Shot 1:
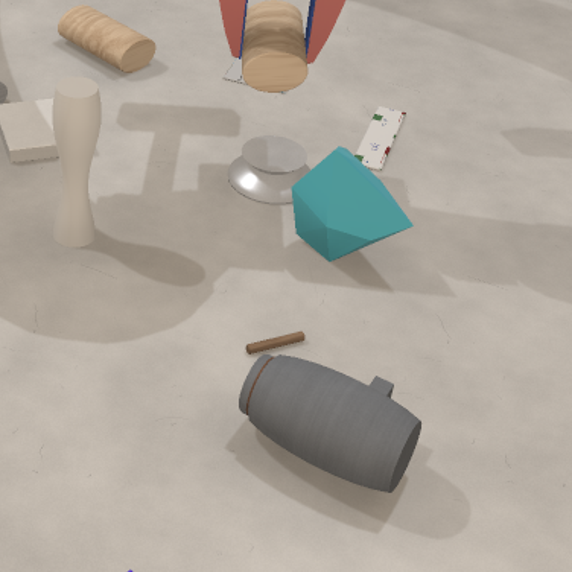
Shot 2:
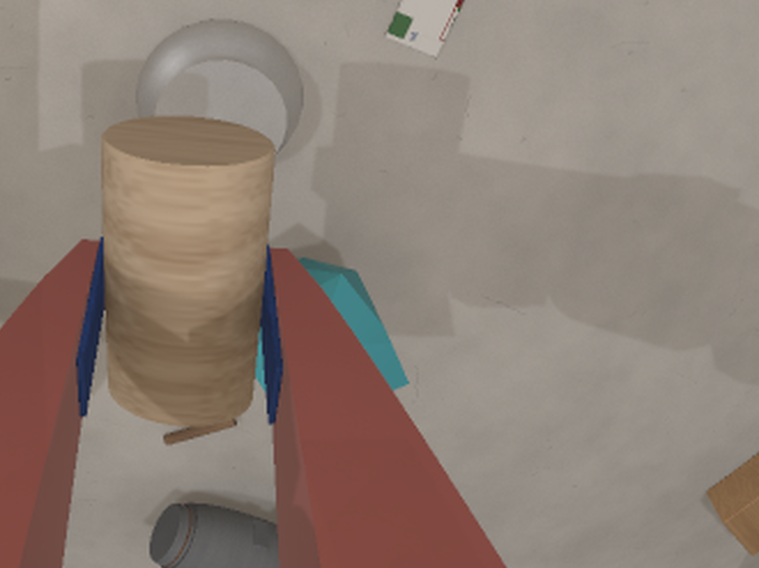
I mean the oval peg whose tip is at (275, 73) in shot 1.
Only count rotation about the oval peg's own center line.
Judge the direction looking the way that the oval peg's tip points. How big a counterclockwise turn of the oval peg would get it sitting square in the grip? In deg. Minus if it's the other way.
9
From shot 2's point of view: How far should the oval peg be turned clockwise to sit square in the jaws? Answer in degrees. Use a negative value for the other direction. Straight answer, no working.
-9
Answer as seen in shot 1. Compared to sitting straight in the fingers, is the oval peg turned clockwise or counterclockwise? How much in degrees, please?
Counterclockwise, 9°
